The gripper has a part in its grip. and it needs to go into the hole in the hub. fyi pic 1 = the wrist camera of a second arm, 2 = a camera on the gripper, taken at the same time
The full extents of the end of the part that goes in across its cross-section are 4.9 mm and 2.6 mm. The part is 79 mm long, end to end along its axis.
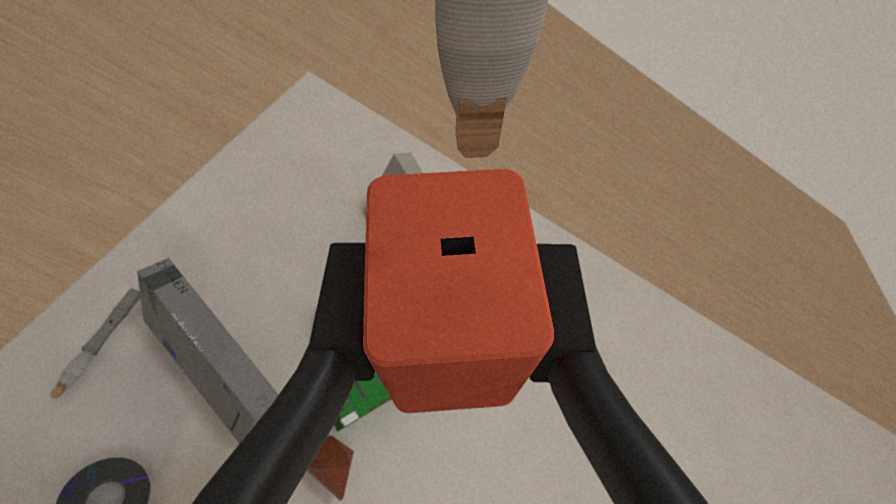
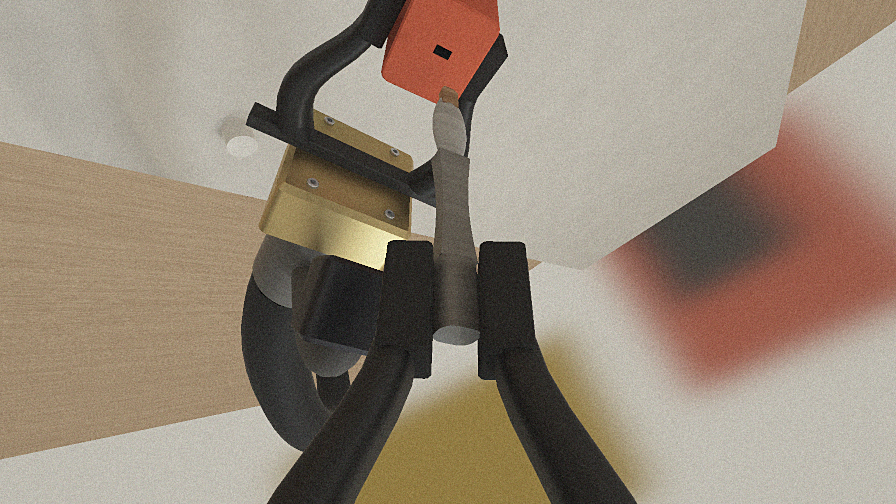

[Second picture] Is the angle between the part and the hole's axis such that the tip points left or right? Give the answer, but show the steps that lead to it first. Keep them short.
Tip at [448, 89]
50 mm back along its center line: [452, 217]
If it were straight, that would be at [443, 221]
The difference has a component of 8.9 px right
At about 4.42 px/mm, that's 8.9 / 4.42 = 2.0 mm
Its tail end leans asin(2.0 / 50) = 2° that way, so its tip points left
Answer: left

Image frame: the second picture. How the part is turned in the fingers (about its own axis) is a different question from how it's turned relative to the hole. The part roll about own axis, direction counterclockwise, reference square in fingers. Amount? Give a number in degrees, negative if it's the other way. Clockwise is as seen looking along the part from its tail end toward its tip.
-27

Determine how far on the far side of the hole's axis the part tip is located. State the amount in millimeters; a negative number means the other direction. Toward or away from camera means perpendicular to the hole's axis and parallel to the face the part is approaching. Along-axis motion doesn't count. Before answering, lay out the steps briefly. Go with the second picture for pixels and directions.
The second picture: tip at [448, 89], hole at [442, 52]
The first picture: tip at [475, 153], hole at [458, 246]
Let g be the gap along the axis, d the offset away from the second picture's camera, and s the offset to the right in the second picture
s ≈ 2.2 mm
In the second picture it looks 9.8 mm out along the axis: 0.5 g + 0.87 d - 0.01 s = 9.8
In the first picture it looks 11.6 mm out along the axis: 0.5 g - 0.73 d + 0.46 s = 11.6
Solving: g = 20.5 mm, d = -0.5 mm
Answer: -0.5

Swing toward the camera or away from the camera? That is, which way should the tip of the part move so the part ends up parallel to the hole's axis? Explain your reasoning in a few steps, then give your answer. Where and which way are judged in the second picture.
If it were straight, the part would be seen about 34° from end-on
It's seen about 33° from end-on
Its tail end leans 34 - 33 = 1° toward the camera, so its tip points away from the camera
Answer: toward
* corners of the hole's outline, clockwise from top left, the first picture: [440, 238], [473, 236], [476, 253], [441, 255]
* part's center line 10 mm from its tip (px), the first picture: [482, 84]
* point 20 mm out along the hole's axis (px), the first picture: [461, 164]
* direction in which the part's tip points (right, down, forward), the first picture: [-0.03, 0.53, 0.85]
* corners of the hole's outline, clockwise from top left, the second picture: [437, 44], [452, 52], [447, 60], [432, 52]
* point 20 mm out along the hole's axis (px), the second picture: [440, 89]
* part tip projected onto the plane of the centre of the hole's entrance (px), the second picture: [449, 51]
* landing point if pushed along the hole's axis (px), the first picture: [468, 238]
